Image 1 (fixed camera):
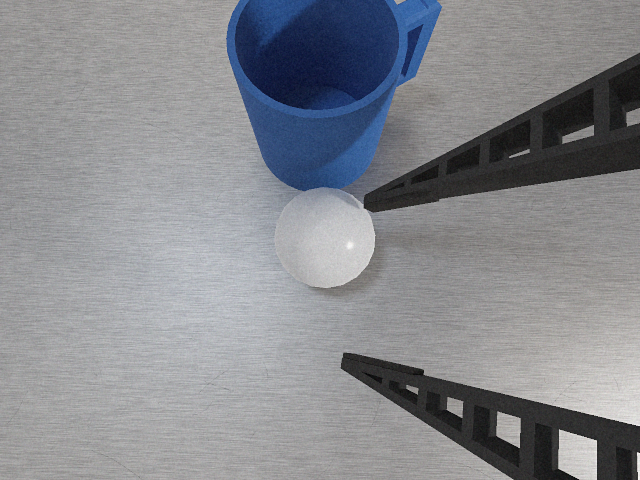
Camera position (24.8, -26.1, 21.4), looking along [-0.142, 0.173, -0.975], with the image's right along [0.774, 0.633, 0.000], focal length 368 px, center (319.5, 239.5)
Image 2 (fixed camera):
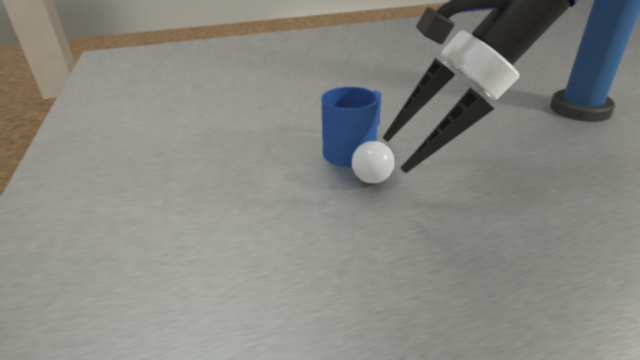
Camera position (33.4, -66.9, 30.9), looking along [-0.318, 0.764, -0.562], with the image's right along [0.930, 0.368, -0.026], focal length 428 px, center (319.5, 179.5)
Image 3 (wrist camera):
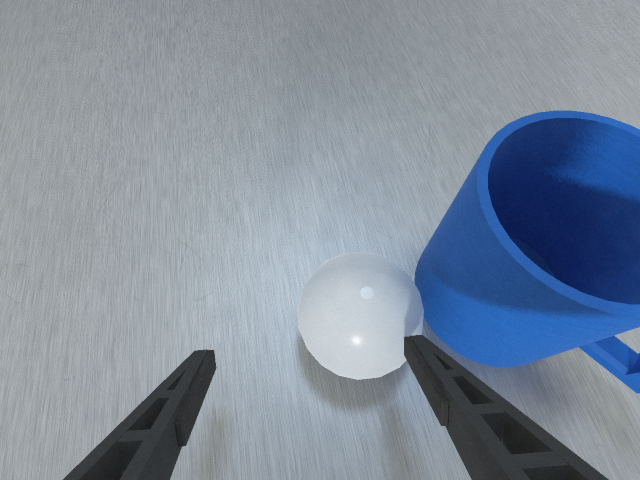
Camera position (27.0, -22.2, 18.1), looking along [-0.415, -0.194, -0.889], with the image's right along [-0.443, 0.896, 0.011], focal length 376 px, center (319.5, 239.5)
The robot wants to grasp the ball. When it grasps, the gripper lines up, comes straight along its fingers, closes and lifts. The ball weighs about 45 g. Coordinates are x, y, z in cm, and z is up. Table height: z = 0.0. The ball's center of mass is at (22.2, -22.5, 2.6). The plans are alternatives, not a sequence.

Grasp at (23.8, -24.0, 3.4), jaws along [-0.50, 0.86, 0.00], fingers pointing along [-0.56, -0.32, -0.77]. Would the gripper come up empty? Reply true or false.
true

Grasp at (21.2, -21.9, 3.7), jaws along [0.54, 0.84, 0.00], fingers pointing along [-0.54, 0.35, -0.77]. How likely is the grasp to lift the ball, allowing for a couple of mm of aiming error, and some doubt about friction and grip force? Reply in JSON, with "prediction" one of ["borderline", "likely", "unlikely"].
{"prediction": "borderline"}

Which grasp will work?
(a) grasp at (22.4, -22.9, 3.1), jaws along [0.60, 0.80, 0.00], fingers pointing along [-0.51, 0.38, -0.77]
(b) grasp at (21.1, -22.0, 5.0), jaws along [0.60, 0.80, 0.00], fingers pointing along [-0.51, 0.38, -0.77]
(a)

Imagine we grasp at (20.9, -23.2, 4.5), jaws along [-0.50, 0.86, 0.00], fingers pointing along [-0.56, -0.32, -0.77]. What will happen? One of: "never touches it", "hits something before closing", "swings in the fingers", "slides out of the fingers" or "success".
hits something before closing

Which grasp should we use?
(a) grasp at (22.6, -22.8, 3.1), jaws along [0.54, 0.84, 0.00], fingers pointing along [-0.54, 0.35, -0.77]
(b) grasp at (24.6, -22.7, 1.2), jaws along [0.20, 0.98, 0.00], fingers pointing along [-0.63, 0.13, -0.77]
(a)

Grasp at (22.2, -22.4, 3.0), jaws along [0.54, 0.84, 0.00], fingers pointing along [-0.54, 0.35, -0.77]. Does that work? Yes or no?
Yes

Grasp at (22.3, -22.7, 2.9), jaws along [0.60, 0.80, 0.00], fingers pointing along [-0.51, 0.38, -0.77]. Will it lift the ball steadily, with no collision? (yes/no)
yes

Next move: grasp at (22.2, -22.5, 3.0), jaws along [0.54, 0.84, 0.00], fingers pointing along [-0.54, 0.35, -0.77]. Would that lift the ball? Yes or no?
Yes

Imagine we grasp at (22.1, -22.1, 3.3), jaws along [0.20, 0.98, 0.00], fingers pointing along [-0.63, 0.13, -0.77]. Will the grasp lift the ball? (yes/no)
yes
